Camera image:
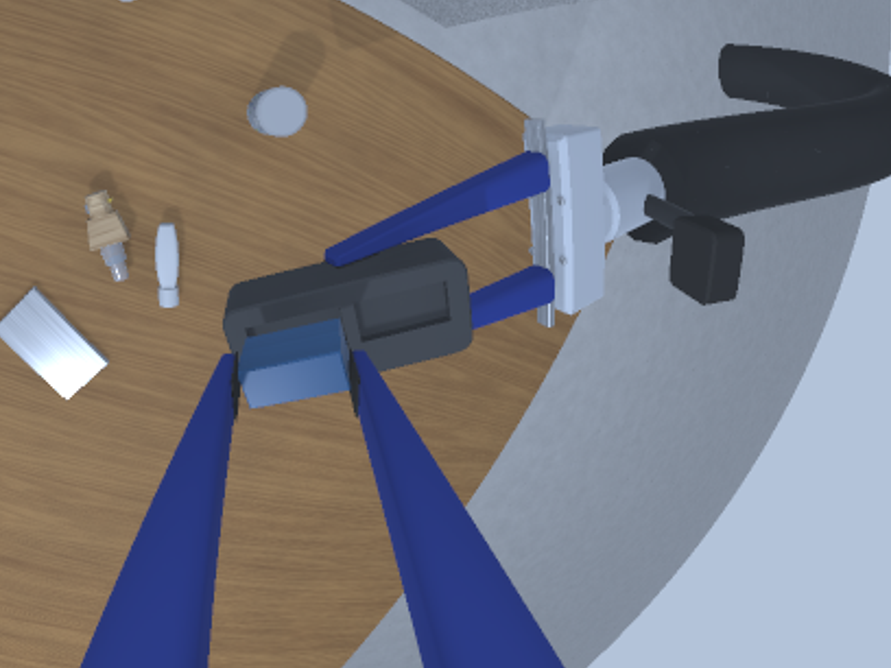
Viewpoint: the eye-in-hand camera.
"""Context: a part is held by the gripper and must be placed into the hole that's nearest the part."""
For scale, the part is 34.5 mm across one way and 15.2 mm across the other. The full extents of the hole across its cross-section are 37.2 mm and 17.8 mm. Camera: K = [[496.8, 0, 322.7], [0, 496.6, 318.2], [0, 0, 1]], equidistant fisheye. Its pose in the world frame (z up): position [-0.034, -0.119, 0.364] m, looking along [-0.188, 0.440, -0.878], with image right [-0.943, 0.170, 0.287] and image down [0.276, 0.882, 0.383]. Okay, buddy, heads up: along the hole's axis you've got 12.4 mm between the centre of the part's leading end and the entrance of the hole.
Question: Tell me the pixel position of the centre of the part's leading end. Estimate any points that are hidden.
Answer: (297, 345)

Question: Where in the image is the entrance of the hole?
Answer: (297, 337)

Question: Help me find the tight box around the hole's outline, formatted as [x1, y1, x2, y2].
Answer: [244, 305, 348, 367]

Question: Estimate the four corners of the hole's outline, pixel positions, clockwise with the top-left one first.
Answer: (244, 328), (339, 305), (348, 345), (257, 367)

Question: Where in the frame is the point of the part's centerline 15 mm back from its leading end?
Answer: (295, 367)

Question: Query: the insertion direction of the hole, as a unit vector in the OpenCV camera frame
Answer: [-0.09, -0.43, 0.90]

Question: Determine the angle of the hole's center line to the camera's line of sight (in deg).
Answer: 28

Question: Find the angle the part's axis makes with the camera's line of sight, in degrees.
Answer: 30

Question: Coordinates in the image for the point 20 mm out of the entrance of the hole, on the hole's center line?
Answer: (300, 363)

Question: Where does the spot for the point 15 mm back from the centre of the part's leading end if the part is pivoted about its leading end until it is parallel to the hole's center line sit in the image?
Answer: (300, 366)

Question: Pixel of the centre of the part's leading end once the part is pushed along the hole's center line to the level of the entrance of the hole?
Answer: (296, 330)

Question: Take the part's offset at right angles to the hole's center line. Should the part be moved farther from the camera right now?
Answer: Yes

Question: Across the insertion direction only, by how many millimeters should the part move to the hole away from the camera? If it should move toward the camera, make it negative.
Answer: +3.2 mm

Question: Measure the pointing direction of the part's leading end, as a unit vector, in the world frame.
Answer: [-0.31, 0.00, -0.95]

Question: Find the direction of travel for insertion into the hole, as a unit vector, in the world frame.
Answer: [-0.20, 0.00, -0.98]

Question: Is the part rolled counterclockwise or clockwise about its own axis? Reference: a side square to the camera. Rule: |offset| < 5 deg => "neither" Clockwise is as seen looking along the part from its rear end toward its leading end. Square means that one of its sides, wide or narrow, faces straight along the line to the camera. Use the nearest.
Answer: counterclockwise

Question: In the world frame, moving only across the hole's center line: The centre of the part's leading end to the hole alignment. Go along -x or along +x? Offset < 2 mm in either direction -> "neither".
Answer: neither

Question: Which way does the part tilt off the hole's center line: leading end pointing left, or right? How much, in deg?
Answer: 6 deg right

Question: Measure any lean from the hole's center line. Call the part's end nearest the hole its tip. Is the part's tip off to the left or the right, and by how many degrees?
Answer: The right, 6°

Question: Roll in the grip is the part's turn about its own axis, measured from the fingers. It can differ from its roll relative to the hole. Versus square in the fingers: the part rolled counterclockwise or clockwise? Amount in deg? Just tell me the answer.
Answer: 15 deg counterclockwise

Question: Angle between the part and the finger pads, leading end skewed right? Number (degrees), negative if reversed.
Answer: 6

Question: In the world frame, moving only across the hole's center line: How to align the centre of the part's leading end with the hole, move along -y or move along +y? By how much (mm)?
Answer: 3.2 mm +y

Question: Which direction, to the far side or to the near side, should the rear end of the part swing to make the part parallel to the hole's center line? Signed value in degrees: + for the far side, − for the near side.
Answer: -1
